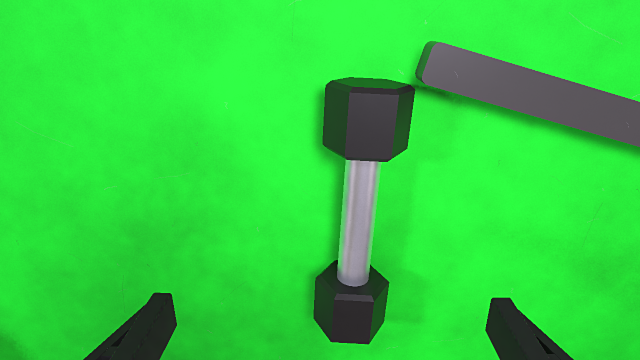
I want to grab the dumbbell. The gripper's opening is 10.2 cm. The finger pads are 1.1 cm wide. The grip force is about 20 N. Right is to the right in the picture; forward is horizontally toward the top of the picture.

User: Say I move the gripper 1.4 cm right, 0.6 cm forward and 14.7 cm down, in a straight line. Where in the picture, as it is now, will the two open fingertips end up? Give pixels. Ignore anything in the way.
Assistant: [275, 155] and [429, 155]

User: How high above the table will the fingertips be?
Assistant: 2.7 cm

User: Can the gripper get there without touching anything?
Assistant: Yes
